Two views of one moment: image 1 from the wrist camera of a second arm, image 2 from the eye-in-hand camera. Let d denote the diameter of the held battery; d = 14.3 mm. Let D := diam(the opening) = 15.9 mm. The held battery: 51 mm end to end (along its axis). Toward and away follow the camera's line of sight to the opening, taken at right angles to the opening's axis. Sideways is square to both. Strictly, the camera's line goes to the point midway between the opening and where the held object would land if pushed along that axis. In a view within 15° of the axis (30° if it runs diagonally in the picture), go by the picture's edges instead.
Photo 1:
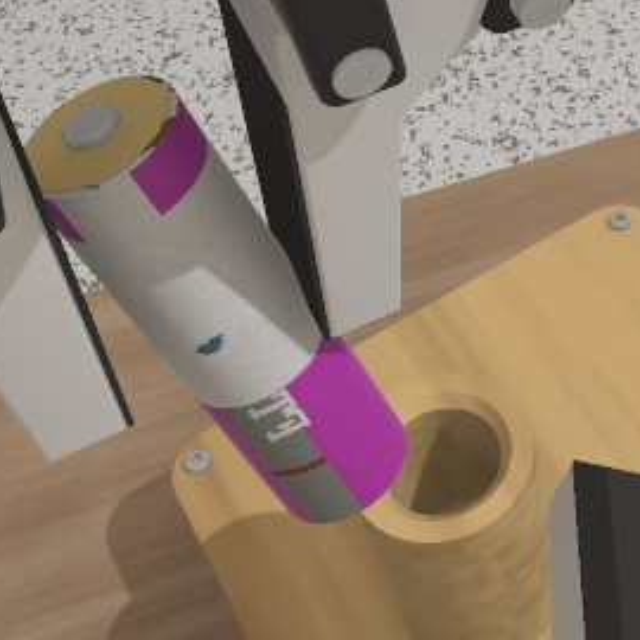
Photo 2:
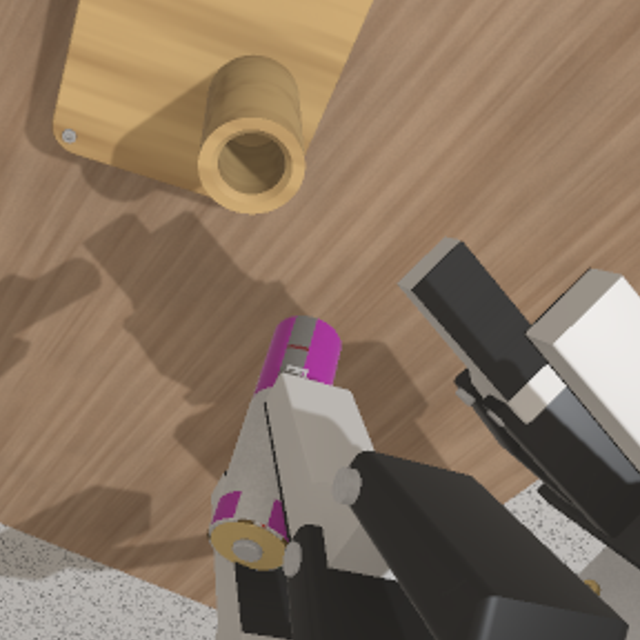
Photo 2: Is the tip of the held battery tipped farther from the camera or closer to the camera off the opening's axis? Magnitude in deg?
closer, 3°

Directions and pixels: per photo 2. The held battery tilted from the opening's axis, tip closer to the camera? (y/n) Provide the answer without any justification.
yes

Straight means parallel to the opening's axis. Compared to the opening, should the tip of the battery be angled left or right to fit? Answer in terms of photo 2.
Left.

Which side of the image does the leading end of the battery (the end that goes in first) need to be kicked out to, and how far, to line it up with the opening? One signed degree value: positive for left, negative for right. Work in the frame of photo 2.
14°

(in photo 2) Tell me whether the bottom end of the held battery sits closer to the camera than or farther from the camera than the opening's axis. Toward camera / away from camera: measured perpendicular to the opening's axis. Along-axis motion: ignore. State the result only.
farther

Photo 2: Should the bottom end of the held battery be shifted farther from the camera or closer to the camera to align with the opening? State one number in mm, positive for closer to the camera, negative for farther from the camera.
+20.1

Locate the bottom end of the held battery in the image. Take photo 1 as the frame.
(343, 463)

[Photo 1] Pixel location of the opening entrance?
(440, 454)

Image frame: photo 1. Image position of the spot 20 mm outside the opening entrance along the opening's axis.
(414, 373)

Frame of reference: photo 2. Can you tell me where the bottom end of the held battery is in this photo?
(307, 340)

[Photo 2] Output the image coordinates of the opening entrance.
(251, 167)

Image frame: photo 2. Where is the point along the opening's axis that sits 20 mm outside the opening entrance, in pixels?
(250, 211)

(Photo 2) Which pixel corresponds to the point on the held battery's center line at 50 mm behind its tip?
(248, 546)

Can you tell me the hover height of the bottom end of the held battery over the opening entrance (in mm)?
39.3 mm

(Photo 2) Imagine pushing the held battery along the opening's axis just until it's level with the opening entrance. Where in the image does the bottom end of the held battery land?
(300, 238)

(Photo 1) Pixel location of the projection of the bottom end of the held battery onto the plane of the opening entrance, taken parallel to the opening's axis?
(409, 623)
